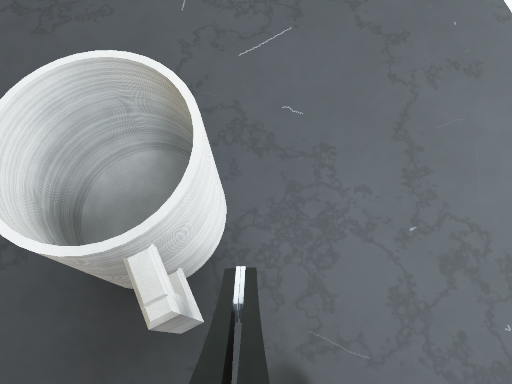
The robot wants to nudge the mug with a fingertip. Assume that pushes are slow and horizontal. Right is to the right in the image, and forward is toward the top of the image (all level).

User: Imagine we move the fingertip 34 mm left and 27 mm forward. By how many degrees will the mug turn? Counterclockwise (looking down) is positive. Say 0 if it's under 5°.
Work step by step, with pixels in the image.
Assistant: The push goes from [241, 276] to [161, 212].
In the image, it goes mostly left.
The center of mass is at [135, 201]. Projected to the push's height, it's at [119, 183].
The push's line passes through the center of mass.
Pushing left, through the center of mass, slides it with almost no turn.
Answer: 0

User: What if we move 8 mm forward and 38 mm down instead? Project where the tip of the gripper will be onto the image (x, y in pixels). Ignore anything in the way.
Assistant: [246, 271]

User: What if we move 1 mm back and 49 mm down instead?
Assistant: [247, 293]
